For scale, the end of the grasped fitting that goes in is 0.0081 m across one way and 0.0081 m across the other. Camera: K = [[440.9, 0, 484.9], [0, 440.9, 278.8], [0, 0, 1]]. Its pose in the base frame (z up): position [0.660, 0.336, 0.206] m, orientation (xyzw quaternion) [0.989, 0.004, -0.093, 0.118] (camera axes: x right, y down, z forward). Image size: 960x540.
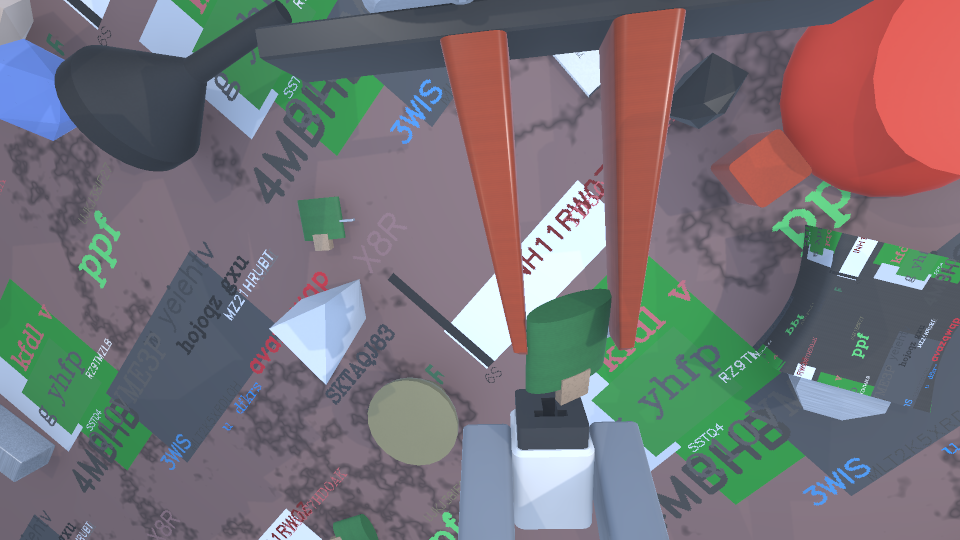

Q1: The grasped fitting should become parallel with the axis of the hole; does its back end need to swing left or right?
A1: Left
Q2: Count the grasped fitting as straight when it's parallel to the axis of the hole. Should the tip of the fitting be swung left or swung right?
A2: It should be swung right.
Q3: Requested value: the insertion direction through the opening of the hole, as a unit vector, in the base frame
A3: [0.02, -1.00, -0.08]
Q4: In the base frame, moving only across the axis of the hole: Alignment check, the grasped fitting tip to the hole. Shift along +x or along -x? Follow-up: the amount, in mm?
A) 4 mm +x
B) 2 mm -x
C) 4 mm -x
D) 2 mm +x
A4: C
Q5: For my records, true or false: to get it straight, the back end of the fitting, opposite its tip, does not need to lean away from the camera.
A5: False
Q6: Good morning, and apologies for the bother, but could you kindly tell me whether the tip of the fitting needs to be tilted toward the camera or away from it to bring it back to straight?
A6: Toward
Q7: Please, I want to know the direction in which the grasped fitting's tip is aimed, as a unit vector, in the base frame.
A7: [-0.03, -0.95, -0.30]
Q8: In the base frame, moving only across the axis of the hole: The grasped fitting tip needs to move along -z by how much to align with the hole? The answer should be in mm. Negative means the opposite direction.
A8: 3
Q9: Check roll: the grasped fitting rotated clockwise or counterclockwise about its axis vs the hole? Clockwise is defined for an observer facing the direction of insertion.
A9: Counterclockwise
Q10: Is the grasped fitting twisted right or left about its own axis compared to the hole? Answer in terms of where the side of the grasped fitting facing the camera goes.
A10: Right
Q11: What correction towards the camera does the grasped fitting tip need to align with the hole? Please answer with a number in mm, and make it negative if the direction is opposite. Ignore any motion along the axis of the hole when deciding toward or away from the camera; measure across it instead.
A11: -3
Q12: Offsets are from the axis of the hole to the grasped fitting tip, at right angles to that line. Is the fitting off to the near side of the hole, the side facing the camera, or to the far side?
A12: near
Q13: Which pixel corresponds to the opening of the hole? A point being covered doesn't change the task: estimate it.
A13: (549, 406)
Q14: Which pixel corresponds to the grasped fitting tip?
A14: (564, 389)
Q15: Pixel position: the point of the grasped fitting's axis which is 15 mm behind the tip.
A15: (568, 342)
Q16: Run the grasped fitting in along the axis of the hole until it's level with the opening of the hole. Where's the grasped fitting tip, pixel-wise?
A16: (564, 414)
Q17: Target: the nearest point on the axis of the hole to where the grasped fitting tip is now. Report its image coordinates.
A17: (549, 382)
